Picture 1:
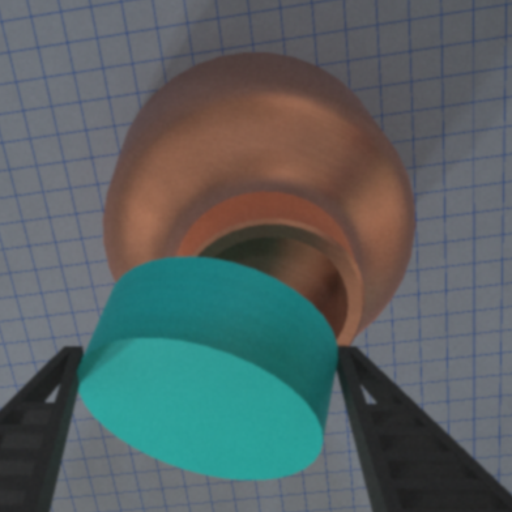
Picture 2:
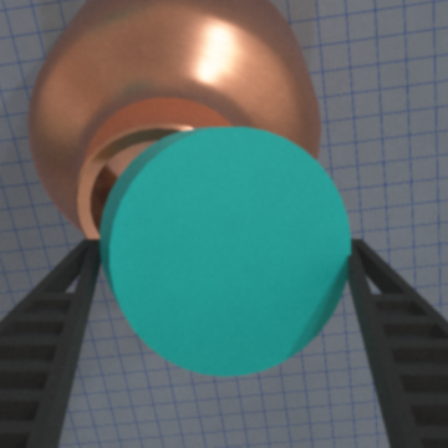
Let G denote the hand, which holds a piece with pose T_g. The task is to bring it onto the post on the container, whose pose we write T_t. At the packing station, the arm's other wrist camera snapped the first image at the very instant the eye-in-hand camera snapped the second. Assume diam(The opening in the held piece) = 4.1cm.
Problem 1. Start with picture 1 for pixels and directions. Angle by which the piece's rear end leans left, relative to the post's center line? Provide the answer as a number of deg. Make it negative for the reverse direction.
17
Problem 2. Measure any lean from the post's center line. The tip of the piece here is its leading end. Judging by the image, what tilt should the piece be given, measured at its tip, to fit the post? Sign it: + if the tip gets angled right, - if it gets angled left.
-17°
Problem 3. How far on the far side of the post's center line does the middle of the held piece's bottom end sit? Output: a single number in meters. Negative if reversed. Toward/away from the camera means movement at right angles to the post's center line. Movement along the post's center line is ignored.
-0.001
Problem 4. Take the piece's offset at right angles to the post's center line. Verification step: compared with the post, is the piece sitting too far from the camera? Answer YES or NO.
NO
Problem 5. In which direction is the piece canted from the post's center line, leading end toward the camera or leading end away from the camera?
Toward
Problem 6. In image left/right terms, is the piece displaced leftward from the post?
Yes
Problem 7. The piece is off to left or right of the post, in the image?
Left
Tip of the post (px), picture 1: (268,308)
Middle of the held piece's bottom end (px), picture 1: (219,335)
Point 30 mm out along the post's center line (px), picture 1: (281,394)
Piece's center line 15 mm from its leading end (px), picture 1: (200,400)
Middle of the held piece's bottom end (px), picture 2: (210,237)
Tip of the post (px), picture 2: (163,208)
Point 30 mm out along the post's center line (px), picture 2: (153,289)
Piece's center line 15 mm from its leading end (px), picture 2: (229,249)
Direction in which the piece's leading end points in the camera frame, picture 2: [-0.20, -0.02, 0.98]
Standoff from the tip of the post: 0.011 m
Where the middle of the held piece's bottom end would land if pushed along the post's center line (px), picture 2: (210,210)
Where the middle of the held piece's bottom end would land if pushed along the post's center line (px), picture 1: (218,306)
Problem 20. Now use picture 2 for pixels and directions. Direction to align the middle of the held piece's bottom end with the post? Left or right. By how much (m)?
Left, 0.010 m
